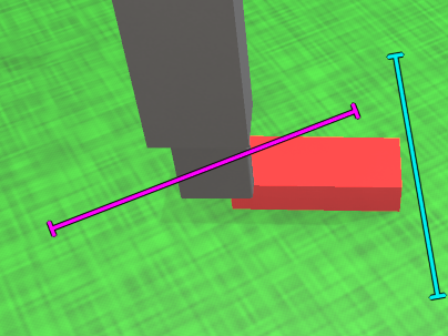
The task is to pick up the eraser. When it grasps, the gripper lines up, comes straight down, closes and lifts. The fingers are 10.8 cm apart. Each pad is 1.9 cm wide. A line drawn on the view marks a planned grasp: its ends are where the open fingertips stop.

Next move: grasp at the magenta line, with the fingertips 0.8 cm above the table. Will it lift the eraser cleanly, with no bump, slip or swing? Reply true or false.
false
